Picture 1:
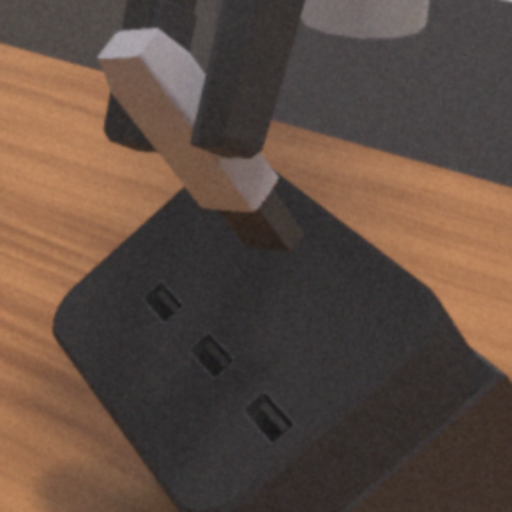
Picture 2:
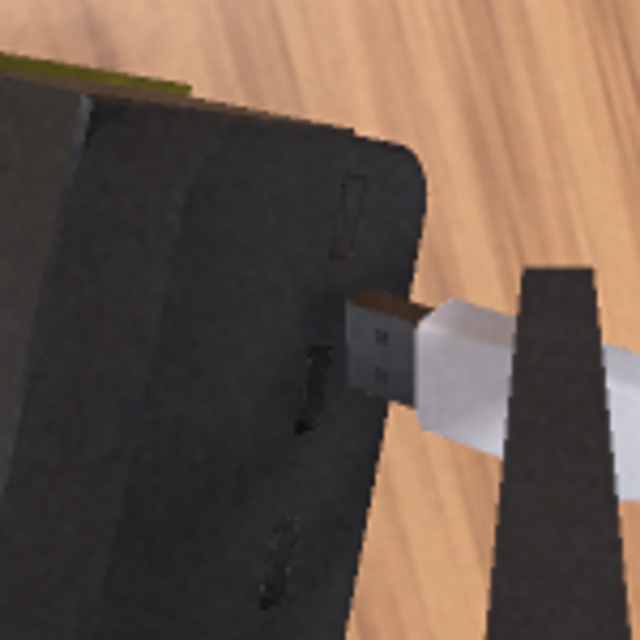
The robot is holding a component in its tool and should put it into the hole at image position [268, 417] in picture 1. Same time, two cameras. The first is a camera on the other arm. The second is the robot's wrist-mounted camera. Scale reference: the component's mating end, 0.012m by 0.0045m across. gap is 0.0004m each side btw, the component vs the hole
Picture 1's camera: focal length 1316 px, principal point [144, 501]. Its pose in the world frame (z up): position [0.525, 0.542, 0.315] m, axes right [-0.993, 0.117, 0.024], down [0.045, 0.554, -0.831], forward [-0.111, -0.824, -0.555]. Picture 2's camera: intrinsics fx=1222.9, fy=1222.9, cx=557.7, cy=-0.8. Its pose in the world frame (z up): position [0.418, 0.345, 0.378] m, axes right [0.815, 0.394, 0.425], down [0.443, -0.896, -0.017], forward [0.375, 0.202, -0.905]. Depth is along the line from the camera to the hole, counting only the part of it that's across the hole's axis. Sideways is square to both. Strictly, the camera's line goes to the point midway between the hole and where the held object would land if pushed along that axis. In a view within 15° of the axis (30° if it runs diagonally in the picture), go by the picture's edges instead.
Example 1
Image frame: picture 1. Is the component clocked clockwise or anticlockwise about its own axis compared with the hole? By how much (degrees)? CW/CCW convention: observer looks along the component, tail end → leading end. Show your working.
Across its leading end, its midline runs from [268, 250] to [281, 231]
Matched to the hole, that would run from [265, 249] to [284, 232]
So it's rolled about 22° anticlockwise
Answer: anticlockwise, 22°

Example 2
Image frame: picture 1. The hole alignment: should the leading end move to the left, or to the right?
left

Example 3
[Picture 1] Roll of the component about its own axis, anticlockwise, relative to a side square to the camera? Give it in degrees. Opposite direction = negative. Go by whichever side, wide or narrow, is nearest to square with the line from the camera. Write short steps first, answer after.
Across its leading end, its midline runs from [268, 250] to [281, 231]
Square to the camera, that would run from [264, 248] to [285, 233]
So it's rolled about 29° anticlockwise
Answer: +29

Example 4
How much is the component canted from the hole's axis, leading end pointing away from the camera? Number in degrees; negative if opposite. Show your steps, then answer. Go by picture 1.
Leading end at [274, 241]
30 mm back along its center line: [182, 116]
If it were straight, that would be at [184, 118]
The difference has a component of 2.2 px further from the camera
At about 2.94 px/mm, that's 2.2 / 2.94 = 0.7 mm
Its tail end leans asin(0.7 / 30) = 1° that way, so its leading end points nearer to the camera
Answer: -1

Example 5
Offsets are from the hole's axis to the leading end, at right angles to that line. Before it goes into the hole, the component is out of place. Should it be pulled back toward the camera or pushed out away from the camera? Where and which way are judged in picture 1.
Pulled back

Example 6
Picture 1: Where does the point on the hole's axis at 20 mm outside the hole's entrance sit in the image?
[210, 349]

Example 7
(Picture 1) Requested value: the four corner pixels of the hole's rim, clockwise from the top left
[242, 410], [263, 391], [294, 424], [272, 443]

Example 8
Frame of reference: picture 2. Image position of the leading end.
[356, 336]

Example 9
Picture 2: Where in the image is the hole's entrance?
[347, 217]

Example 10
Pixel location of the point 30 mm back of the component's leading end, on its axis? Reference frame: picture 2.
[562, 404]

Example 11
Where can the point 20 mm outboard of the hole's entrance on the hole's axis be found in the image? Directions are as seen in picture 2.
[458, 244]

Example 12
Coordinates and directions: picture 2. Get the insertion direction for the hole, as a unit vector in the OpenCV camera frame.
[-0.88, -0.11, 0.46]

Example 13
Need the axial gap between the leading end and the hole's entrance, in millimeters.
19.9 mm

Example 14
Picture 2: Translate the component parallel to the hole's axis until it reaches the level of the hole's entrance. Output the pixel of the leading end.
[237, 301]

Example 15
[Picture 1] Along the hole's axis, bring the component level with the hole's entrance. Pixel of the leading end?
[327, 312]
